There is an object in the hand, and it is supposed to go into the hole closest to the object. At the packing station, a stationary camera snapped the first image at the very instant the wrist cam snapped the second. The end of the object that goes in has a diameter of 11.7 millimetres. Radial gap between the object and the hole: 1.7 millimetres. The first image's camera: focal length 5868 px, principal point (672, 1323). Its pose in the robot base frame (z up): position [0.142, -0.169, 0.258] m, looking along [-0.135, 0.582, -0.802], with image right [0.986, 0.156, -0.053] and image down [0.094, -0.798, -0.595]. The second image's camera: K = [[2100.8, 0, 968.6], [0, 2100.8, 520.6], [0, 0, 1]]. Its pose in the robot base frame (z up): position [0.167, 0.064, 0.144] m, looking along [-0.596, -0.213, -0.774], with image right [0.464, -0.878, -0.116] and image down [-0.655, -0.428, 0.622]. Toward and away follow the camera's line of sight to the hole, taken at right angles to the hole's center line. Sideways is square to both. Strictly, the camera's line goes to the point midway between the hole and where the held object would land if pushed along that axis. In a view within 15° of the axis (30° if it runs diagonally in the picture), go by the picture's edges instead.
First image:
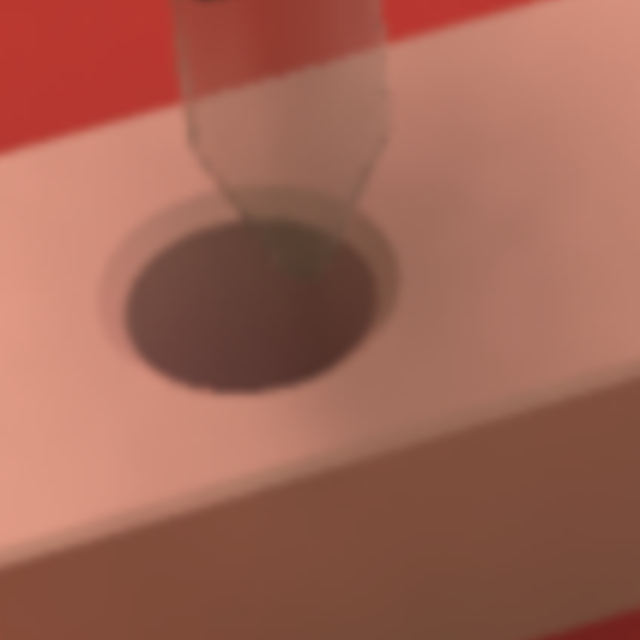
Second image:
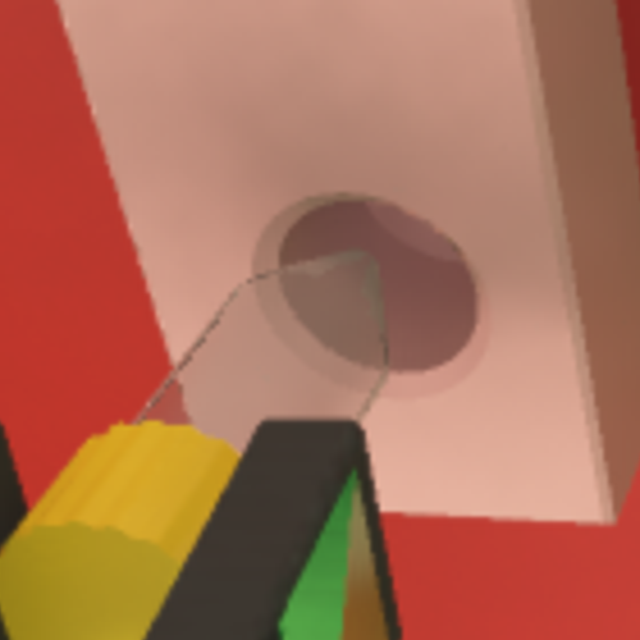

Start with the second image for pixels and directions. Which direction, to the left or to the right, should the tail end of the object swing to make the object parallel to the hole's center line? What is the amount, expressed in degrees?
Right, 1.0°
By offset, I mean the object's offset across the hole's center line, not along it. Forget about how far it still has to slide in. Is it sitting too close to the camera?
Yes
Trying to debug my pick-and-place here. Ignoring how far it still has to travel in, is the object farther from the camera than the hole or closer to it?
Closer
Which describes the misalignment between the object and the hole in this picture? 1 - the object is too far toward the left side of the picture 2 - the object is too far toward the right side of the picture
1
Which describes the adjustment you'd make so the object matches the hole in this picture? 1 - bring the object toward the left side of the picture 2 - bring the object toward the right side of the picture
2
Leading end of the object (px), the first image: (304, 260)
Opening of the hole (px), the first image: (248, 288)
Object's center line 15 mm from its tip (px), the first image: (282, 63)
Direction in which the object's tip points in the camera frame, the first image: [0.03, 0.61, 0.80]
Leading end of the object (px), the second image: (359, 266)
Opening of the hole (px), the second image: (371, 299)
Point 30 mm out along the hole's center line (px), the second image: (210, 559)
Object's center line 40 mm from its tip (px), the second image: (115, 622)
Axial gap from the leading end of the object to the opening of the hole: 1 mm
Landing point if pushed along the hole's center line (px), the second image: (364, 259)
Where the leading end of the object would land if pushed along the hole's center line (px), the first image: (305, 273)
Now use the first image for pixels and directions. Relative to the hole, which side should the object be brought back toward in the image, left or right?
Left
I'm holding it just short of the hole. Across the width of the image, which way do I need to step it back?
To the left.
